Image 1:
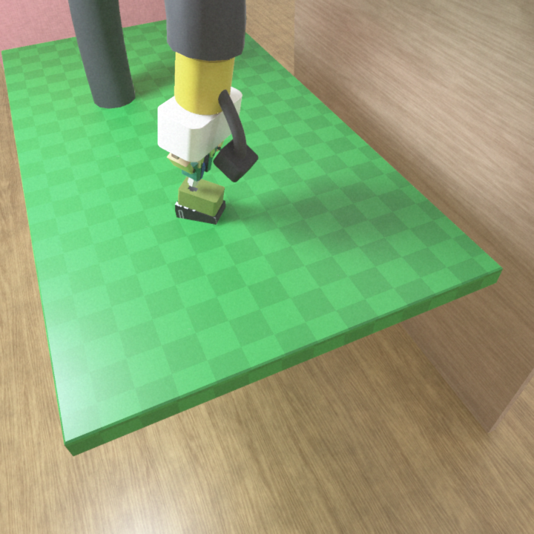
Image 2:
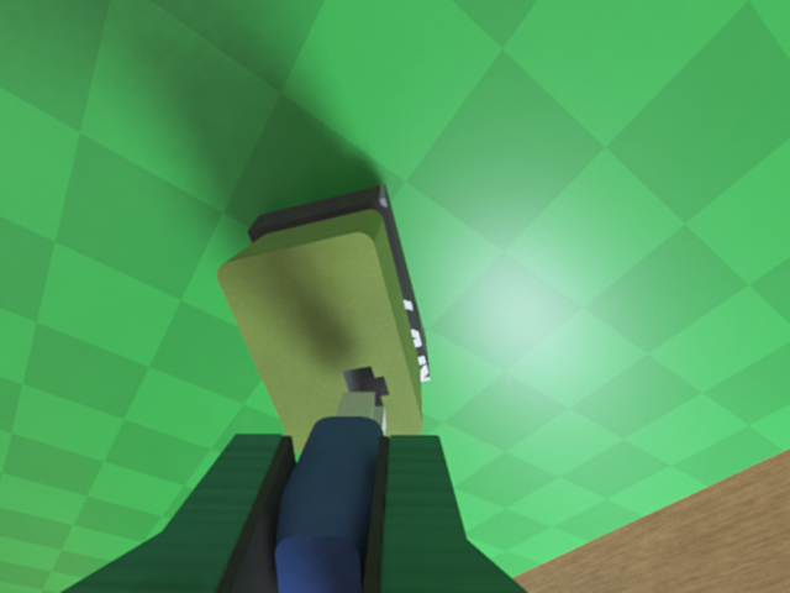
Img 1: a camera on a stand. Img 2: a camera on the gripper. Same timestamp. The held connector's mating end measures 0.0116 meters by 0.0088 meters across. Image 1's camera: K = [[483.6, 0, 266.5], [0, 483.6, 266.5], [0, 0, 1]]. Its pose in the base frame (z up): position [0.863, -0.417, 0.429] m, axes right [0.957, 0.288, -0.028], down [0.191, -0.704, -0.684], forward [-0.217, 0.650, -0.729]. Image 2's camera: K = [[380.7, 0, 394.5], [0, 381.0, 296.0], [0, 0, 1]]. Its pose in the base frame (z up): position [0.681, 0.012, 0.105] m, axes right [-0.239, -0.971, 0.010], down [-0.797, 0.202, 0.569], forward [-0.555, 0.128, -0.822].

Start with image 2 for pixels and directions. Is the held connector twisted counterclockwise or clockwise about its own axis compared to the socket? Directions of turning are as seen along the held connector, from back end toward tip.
Clockwise

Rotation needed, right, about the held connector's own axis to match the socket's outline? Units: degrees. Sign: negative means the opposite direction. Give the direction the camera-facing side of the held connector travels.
-12

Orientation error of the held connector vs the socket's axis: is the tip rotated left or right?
Right

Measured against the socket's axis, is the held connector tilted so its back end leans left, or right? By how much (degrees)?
Left, 2°

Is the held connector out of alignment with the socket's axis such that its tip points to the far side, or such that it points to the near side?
Far side

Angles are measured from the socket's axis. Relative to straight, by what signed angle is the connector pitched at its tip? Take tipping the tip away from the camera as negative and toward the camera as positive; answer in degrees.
-10°

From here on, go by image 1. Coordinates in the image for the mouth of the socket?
(192, 188)

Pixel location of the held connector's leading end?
(192, 183)

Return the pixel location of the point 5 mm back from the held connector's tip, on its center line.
(193, 180)

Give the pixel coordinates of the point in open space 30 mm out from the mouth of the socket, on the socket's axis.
(194, 170)

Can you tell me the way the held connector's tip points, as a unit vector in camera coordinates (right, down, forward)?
[-0.32, 0.54, 0.78]

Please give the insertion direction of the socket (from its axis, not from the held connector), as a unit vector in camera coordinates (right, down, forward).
[-0.17, 0.63, 0.76]

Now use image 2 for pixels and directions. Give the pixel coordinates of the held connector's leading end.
(360, 416)

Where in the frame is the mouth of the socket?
(363, 389)

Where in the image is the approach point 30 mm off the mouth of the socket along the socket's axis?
(342, 502)

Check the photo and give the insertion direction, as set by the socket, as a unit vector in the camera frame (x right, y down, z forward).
[0.04, -0.39, 0.92]

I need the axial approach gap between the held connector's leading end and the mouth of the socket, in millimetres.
8.3 mm

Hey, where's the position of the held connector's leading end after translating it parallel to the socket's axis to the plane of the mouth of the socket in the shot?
(364, 392)

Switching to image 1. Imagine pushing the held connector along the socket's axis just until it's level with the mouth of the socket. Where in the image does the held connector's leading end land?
(192, 188)

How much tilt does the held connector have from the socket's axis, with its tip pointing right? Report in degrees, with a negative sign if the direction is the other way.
-8

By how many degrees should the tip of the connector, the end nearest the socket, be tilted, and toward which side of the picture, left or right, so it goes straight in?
8° to the right
